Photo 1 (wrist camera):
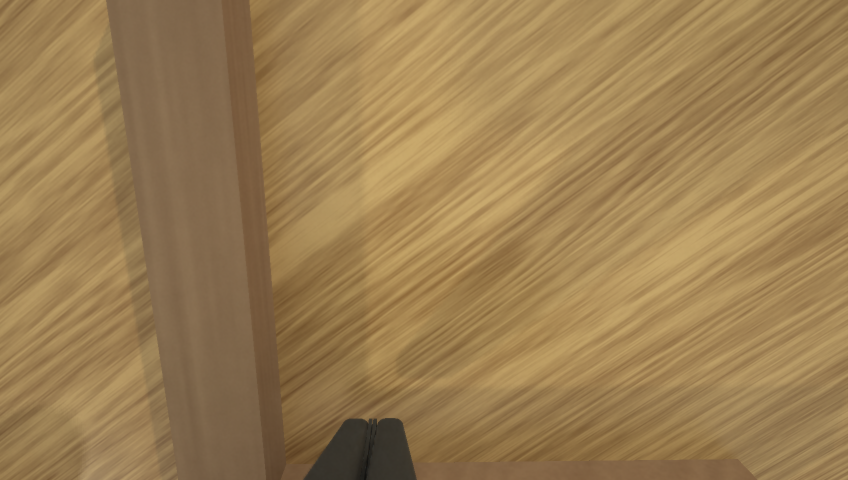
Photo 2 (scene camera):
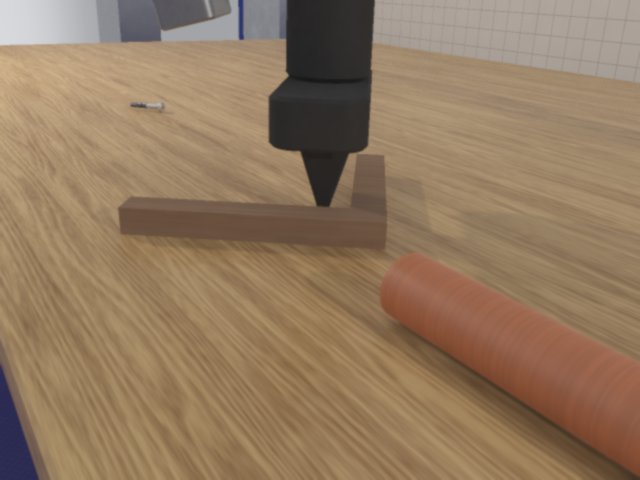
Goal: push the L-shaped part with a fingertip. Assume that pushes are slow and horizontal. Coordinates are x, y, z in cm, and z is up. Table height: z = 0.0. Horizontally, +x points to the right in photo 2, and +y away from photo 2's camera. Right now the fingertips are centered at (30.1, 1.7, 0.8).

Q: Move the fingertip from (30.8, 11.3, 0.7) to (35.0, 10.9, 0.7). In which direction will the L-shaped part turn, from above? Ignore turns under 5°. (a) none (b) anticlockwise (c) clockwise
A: c
